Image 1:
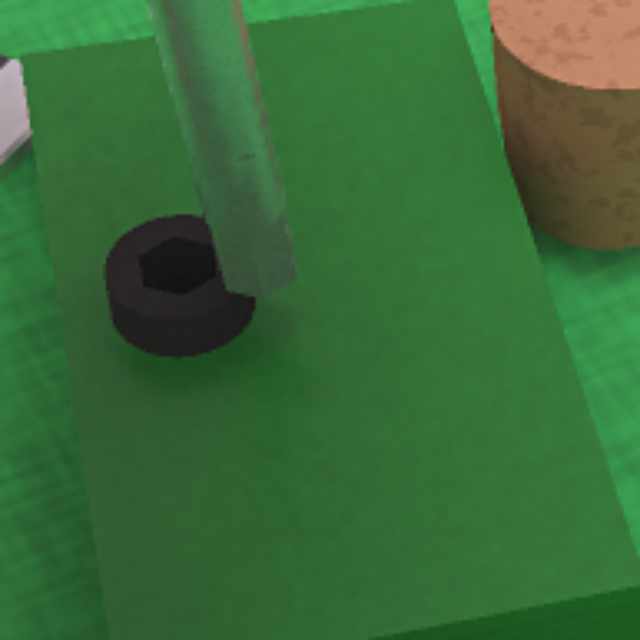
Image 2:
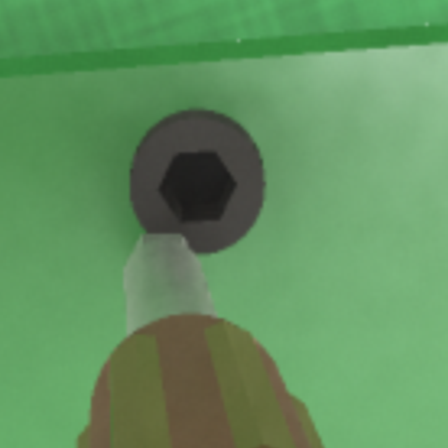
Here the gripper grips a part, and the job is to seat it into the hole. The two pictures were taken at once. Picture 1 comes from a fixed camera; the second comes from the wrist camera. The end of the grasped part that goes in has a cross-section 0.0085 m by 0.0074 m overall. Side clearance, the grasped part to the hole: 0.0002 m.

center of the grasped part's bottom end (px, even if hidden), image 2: (161, 267)
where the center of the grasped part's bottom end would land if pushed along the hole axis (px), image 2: (161, 263)
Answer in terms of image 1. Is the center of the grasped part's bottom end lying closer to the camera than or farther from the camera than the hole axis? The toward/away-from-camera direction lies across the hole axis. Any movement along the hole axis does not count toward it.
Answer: closer
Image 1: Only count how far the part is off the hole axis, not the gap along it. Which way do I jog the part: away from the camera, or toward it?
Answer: away
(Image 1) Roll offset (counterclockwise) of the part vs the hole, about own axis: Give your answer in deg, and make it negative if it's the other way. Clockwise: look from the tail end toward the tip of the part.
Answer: -4
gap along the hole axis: 1.6 mm
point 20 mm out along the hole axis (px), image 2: (197, 226)
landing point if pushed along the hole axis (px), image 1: (262, 284)
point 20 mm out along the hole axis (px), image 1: (158, 128)
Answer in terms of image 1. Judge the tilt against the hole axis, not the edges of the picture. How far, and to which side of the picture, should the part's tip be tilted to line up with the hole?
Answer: 5° to the left
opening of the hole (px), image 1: (178, 265)
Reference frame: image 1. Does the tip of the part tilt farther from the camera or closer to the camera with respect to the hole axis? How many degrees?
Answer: closer, 2 deg
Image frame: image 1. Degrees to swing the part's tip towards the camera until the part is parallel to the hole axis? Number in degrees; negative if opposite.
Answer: -2
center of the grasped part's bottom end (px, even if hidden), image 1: (261, 273)
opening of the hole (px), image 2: (197, 186)
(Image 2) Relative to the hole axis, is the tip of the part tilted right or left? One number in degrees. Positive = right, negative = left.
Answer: -2
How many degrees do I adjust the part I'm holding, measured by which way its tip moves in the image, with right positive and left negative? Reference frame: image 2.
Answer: 2°
